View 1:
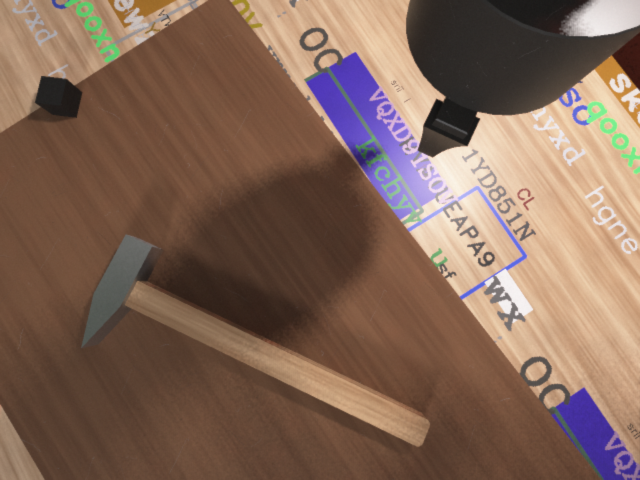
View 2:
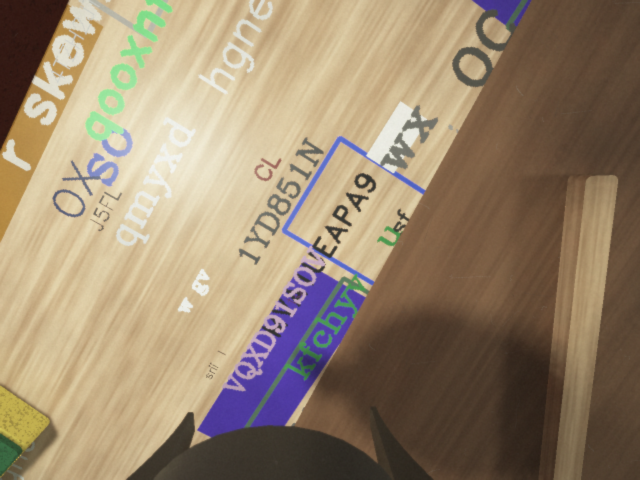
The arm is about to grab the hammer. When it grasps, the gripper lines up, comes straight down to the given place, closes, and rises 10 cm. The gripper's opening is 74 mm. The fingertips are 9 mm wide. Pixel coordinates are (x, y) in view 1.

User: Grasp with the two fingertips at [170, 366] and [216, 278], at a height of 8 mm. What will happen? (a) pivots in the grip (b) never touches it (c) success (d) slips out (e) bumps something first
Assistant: c
